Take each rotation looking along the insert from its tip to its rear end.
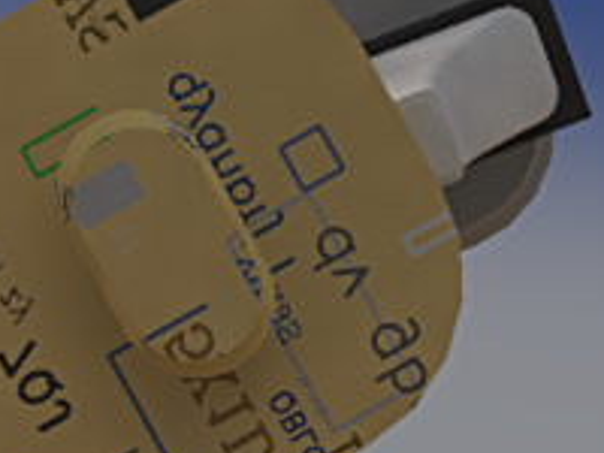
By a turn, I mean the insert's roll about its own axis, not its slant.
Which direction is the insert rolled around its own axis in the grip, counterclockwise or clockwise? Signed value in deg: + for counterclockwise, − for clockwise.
8
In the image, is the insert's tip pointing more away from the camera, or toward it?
Toward
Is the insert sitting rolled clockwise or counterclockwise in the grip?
Counterclockwise
